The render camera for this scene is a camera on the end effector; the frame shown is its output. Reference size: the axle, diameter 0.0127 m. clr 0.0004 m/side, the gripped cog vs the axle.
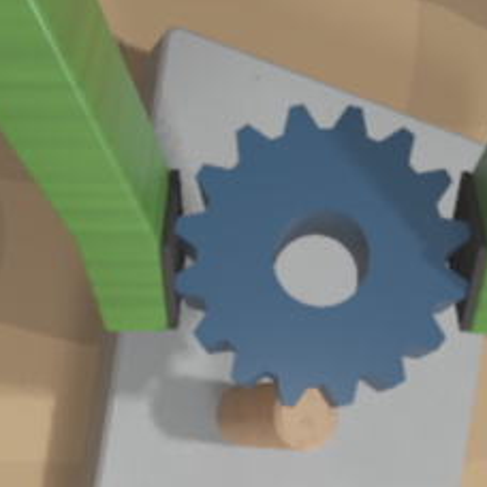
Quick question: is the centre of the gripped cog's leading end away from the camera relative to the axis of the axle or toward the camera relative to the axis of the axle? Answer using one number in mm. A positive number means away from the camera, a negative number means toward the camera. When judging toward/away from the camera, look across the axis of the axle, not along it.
-0.7

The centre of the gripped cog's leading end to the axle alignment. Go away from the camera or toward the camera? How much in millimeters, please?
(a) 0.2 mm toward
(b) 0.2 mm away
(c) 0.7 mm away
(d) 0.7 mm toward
c

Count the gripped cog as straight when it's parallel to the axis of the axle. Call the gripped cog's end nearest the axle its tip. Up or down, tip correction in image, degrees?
Up 4°

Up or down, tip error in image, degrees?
Down 4°

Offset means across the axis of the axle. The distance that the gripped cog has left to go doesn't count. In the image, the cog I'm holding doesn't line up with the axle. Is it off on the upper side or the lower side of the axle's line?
upper

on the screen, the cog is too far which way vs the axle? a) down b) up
b

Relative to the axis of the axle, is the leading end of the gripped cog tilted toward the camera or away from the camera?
away

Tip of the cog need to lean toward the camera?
Yes
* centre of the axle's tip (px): (309, 414)
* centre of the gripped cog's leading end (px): (314, 278)
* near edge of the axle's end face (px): (282, 419)
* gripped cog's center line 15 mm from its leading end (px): (320, 261)
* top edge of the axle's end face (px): (304, 384)
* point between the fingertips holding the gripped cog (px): (316, 290)
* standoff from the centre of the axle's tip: 10.1 mm
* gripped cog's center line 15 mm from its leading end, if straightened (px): (363, 263)
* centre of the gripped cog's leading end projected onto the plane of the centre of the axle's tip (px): (286, 287)
